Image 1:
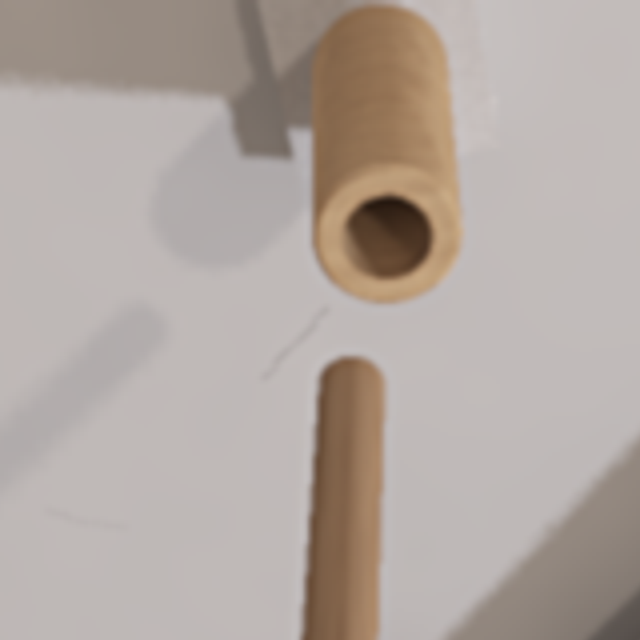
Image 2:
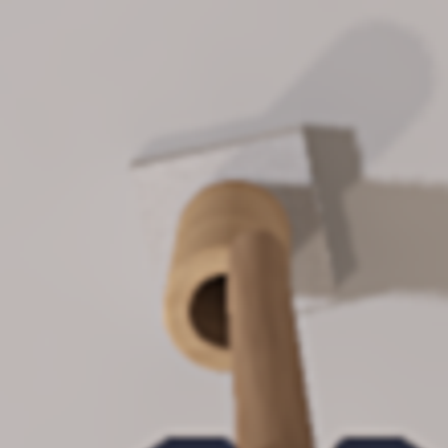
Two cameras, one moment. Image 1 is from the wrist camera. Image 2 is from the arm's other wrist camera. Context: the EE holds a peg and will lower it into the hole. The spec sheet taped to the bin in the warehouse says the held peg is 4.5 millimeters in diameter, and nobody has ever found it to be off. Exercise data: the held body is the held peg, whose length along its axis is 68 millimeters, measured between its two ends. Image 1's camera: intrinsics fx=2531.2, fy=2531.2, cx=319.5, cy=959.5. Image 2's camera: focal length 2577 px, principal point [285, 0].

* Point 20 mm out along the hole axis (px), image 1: [394, 395]
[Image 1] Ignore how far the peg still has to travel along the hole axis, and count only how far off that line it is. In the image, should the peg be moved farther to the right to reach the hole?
Yes
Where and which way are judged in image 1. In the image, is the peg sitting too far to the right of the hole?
No
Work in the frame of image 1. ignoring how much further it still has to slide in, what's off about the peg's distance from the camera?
it's too far
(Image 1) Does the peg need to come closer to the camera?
Yes.
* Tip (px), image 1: [351, 385]
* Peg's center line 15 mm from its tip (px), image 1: [345, 513]
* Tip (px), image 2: [256, 258]
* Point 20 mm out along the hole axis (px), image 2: [220, 383]
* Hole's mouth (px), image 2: [227, 310]
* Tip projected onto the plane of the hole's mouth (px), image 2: [258, 233]
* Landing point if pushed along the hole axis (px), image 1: [350, 321]
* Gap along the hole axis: 8.4 mm
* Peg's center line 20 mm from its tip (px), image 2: [263, 328]
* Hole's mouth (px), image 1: [387, 237]
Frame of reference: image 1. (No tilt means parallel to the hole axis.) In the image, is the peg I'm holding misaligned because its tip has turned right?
Yes
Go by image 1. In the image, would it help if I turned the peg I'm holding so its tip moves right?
No
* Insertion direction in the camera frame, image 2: [0.00, -0.13, 0.99]
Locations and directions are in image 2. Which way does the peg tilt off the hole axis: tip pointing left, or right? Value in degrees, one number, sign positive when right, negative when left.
-2
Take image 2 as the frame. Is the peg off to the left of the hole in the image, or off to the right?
It's off to the right.
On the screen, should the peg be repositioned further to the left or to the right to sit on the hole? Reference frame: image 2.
It should be repositioned further to the left.
